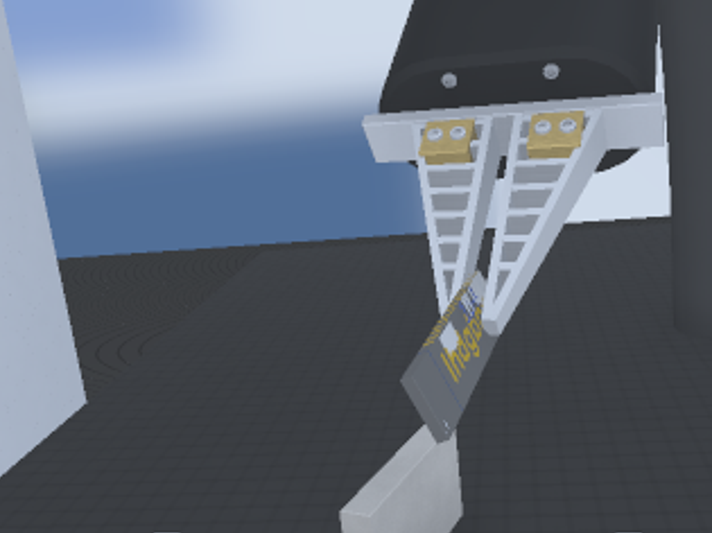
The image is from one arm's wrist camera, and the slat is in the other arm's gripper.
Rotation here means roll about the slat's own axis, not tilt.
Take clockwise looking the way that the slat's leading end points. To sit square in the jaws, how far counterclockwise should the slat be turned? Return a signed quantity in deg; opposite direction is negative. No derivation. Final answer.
23

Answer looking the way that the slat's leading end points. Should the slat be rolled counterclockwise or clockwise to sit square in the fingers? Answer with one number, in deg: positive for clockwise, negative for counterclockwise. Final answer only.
-23

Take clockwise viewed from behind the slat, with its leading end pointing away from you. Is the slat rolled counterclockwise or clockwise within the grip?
clockwise

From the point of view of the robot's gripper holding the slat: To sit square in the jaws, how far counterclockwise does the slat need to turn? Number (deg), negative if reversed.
23
